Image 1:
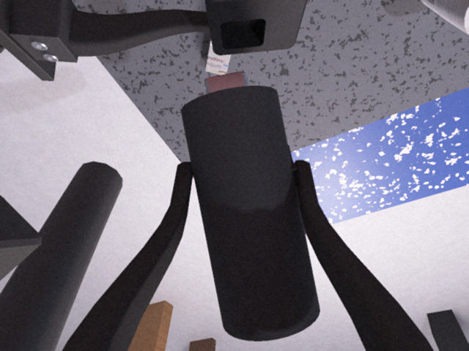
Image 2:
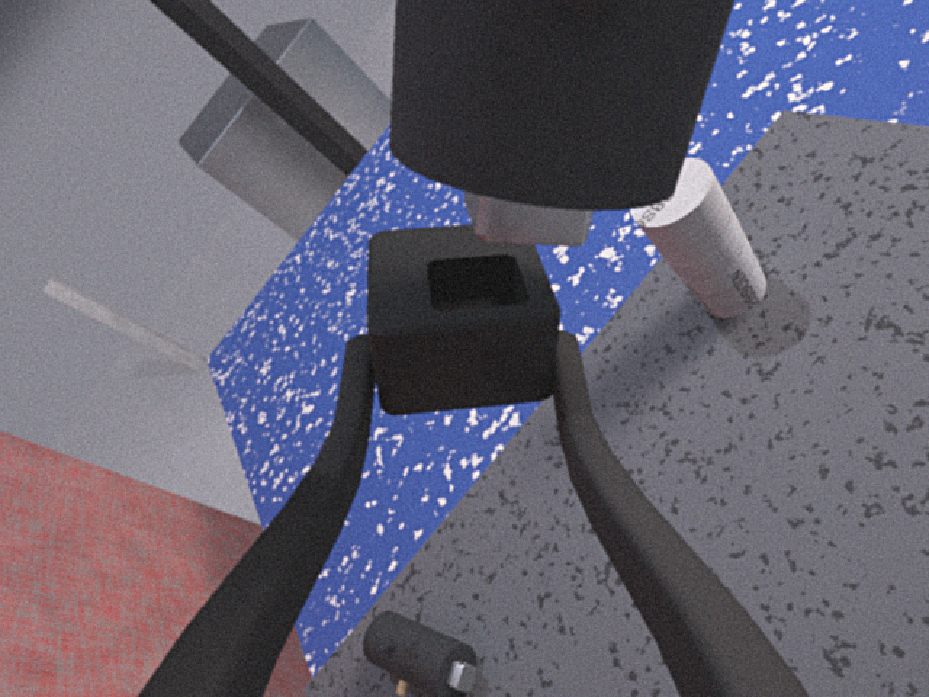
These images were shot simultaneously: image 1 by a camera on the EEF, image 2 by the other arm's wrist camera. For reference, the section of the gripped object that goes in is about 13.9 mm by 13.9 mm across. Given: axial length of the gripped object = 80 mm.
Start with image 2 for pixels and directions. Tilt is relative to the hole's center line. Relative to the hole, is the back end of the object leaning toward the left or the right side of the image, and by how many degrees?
Toward the right side, 8 degrees

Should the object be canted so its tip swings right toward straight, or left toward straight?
Right

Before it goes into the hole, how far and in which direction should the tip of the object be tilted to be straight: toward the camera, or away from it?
7° away from the camera

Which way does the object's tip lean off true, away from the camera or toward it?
Toward

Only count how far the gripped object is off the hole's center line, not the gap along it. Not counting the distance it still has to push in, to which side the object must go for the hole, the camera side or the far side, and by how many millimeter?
To the far side, 6.6 mm.

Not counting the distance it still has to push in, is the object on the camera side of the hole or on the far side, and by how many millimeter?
On the camera side, 6.6 mm.

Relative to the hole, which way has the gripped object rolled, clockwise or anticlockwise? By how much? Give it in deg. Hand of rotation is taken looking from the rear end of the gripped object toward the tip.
0 degrees

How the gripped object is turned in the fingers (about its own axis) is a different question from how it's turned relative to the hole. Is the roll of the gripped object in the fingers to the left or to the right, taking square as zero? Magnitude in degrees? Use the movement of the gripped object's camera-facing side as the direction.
2 degrees left

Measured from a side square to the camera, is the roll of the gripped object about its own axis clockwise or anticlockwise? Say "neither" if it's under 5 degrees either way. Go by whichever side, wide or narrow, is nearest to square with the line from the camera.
Anticlockwise

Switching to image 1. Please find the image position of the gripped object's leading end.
[224, 81]

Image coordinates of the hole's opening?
[243, 35]

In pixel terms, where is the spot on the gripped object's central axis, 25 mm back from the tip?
[239, 153]

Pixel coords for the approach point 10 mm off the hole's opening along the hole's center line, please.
[246, 63]

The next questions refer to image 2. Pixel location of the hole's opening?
[476, 280]

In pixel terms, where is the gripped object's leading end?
[521, 223]

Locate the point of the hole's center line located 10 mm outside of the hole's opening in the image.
[475, 219]

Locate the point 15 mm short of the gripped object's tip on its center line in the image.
[543, 97]

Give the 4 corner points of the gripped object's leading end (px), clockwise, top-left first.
[464, 201], [559, 208], [586, 247], [477, 241]

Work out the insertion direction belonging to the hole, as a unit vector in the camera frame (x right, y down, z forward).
[0.02, 0.76, 0.65]

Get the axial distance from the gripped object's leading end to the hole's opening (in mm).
12.8

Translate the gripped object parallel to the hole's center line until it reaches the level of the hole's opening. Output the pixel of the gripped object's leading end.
[518, 306]

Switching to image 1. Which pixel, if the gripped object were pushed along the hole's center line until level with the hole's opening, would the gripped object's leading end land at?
[221, 46]
